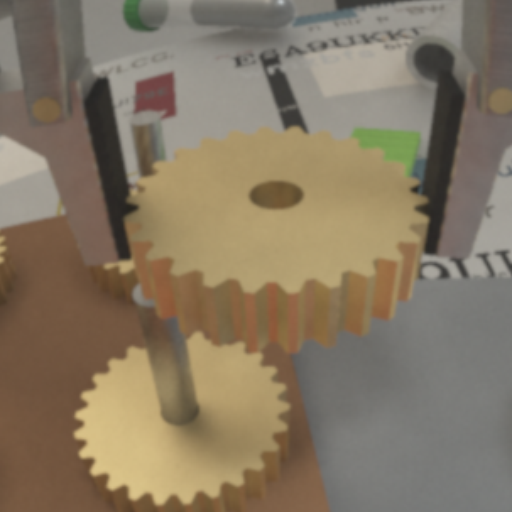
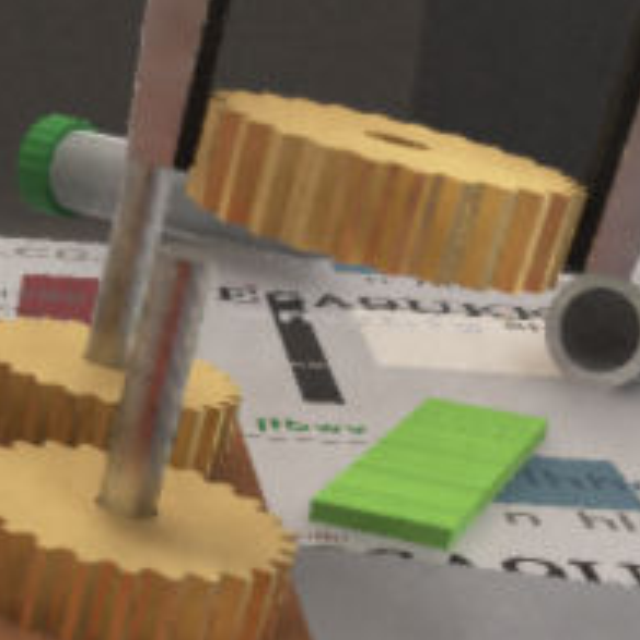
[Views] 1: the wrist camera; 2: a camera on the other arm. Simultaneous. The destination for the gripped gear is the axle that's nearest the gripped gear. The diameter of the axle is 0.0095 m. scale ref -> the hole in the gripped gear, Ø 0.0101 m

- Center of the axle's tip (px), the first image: (155, 291)
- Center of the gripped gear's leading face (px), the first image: (277, 252)
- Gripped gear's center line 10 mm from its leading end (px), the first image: (276, 211)
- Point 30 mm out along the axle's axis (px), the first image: (131, 170)
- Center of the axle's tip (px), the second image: (186, 253)
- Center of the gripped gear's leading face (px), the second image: (370, 235)
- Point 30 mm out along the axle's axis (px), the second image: (236, 45)
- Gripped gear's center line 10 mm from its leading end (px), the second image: (390, 167)
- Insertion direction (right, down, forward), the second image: [-0.22, 0.88, 0.42]
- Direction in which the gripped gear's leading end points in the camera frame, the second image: [-0.22, 0.88, 0.42]
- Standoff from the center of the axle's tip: 9.0 mm
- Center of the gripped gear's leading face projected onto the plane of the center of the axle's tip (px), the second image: (354, 295)
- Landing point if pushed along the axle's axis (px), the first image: (278, 285)

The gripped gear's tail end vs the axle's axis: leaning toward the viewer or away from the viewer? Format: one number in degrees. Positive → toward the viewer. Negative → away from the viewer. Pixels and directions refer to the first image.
-0.2

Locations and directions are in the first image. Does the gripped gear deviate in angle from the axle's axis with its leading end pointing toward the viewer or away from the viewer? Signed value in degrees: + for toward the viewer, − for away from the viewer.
0.2
